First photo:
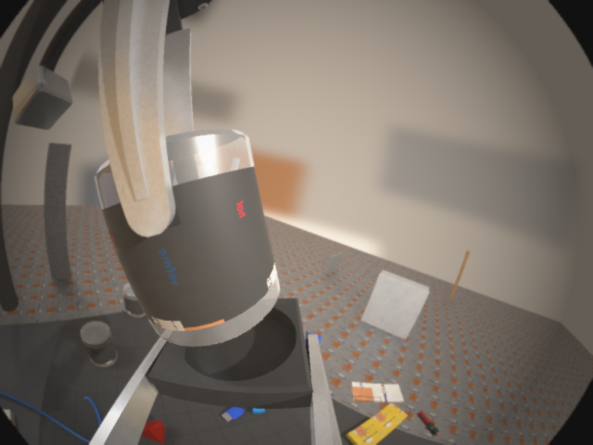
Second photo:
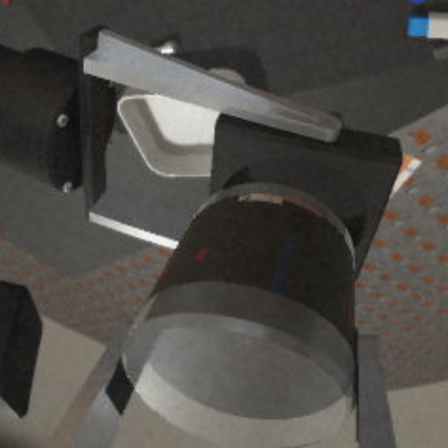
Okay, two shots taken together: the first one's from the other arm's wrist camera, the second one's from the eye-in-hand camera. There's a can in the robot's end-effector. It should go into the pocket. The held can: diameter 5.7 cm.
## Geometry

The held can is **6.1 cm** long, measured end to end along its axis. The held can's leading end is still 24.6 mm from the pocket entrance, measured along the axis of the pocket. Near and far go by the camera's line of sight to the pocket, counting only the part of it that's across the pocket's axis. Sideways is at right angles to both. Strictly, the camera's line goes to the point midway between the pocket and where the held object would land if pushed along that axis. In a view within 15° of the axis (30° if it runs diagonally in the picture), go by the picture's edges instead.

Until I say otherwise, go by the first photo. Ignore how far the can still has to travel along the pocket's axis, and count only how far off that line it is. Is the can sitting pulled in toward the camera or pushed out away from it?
Pulled in toward the camera, 4.1 mm.
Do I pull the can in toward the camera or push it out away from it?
Push it out away from the camera, 4.1 mm.
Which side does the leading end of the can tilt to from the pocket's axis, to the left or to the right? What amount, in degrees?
Right, 10°
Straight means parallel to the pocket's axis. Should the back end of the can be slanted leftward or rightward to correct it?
It should be slanted rightward.
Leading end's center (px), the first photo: (214, 300)
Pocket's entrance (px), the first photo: (236, 333)
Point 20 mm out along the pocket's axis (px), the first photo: (230, 301)
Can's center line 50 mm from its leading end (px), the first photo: (176, 181)
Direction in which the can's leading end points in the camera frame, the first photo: [0.17, 0.94, 0.28]
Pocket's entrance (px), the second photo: (291, 219)
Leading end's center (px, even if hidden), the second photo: (270, 253)
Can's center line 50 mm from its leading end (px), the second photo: (241, 367)
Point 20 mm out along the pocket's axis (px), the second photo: (287, 256)
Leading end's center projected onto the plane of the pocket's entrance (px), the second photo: (278, 206)
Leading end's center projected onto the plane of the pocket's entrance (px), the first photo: (224, 341)
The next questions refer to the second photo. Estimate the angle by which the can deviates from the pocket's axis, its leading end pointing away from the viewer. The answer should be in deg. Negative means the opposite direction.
9
